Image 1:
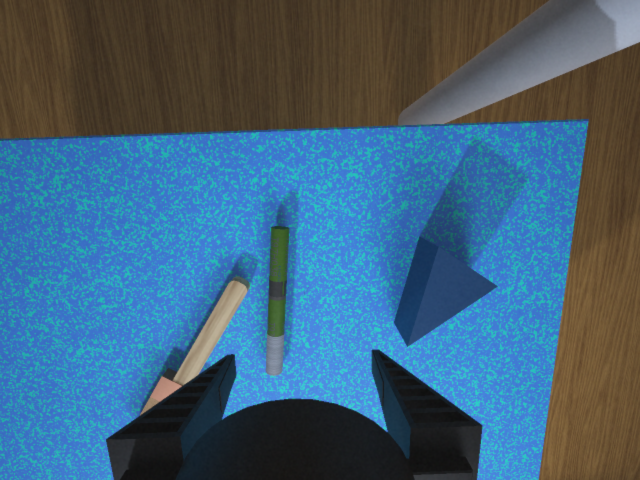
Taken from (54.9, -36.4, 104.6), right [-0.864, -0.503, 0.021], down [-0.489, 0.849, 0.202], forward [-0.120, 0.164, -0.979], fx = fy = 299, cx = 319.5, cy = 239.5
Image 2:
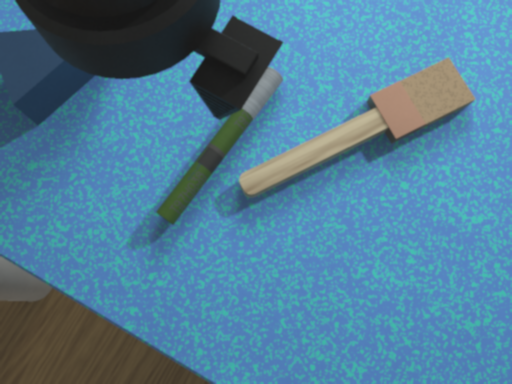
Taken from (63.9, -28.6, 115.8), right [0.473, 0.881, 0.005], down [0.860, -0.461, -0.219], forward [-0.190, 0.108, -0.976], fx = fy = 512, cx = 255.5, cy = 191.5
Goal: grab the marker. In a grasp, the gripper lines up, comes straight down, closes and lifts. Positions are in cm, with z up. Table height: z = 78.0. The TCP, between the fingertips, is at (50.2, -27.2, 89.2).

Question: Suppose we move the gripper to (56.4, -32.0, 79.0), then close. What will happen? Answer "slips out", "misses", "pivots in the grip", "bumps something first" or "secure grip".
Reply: misses

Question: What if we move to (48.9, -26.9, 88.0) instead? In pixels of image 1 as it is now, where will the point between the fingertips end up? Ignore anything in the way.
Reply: (321, 364)

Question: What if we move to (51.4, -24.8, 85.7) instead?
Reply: (274, 350)

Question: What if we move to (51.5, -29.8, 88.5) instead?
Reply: (307, 310)

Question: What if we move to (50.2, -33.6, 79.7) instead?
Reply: (344, 235)
